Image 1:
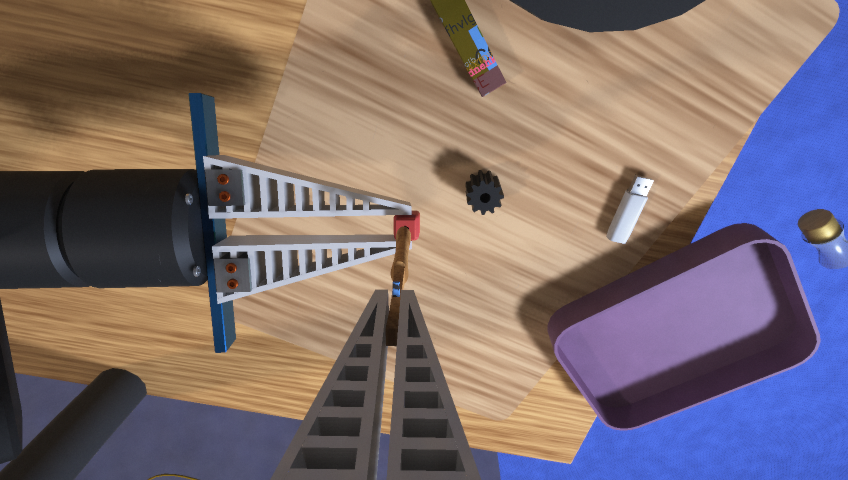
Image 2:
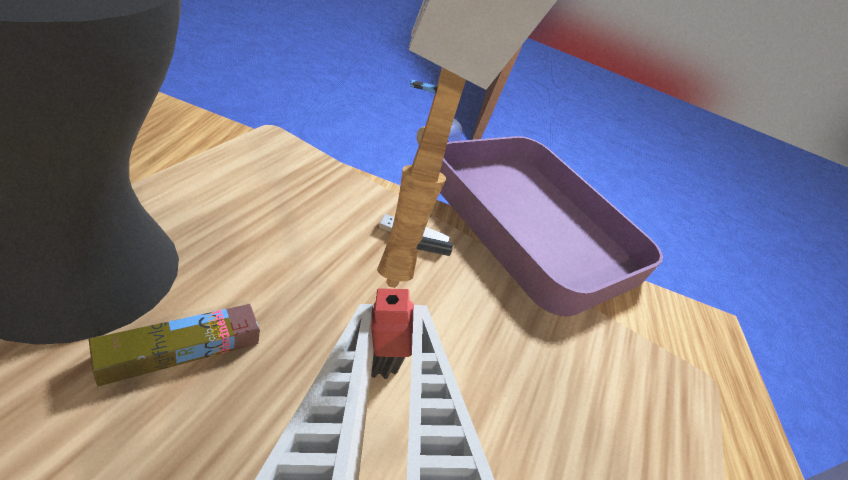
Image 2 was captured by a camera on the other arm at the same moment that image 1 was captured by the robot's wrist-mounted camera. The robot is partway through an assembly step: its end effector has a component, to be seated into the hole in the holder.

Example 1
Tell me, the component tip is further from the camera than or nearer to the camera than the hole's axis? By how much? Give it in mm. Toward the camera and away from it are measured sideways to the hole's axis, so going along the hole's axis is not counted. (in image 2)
0 mm

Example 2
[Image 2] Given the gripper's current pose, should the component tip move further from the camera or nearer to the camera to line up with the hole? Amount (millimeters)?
0 mm

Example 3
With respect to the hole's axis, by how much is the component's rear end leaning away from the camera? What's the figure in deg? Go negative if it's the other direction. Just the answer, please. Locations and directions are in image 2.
1
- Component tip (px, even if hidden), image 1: (404, 233)
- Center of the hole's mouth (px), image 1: (405, 230)
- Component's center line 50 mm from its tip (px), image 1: (398, 285)
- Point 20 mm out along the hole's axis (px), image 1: (401, 237)
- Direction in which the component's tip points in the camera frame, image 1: [0.00, -0.43, 0.90]
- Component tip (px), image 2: (392, 283)
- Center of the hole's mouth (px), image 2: (392, 299)
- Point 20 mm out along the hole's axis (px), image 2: (390, 254)
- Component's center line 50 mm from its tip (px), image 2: (434, 140)
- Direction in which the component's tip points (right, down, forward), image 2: [-0.24, 0.73, 0.64]
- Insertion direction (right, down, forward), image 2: [-0.02, 0.73, 0.68]
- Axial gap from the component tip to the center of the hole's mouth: 7 mm
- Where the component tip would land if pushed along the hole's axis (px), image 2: (392, 299)
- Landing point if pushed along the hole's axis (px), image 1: (405, 230)
